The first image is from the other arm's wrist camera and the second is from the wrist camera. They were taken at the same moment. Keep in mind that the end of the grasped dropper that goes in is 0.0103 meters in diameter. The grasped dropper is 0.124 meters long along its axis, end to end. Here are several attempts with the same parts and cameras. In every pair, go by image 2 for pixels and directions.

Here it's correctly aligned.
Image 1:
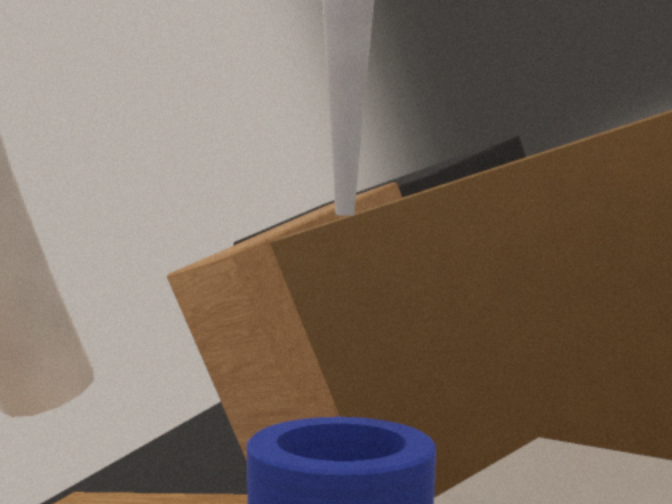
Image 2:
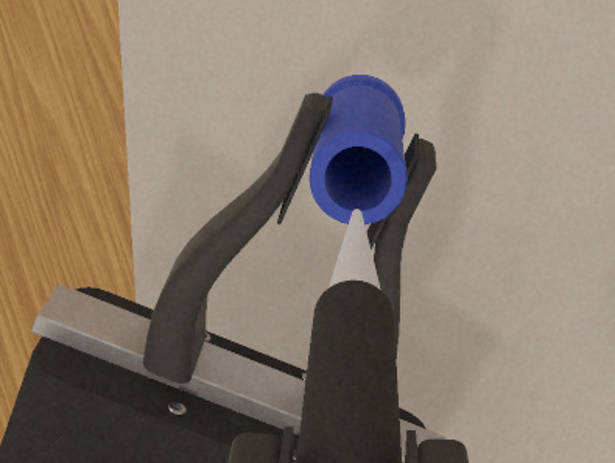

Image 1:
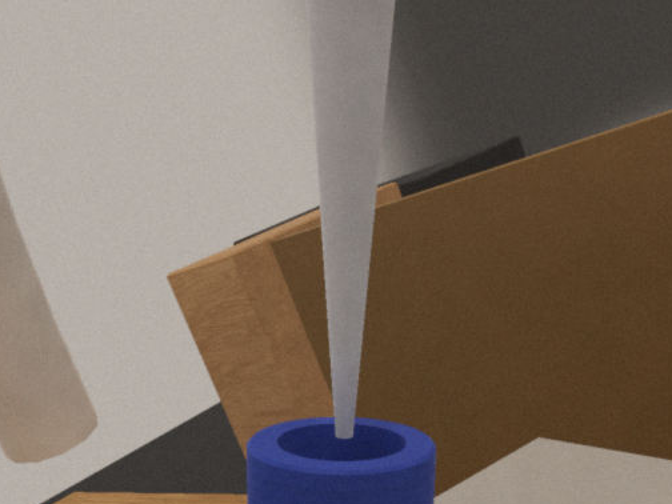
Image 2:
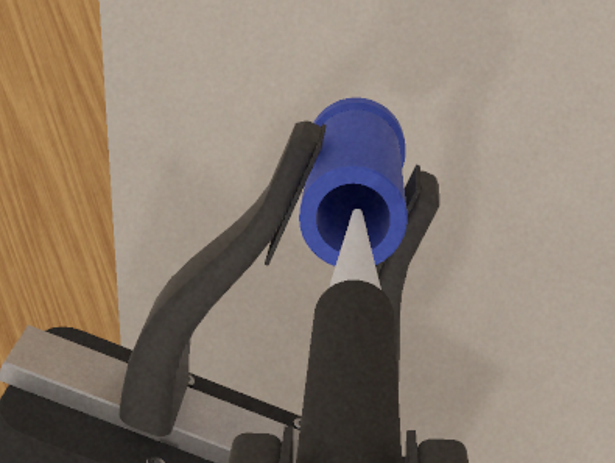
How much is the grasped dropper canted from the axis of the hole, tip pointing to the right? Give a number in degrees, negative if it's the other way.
0

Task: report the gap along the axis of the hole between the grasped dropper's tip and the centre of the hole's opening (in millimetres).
0.2 mm
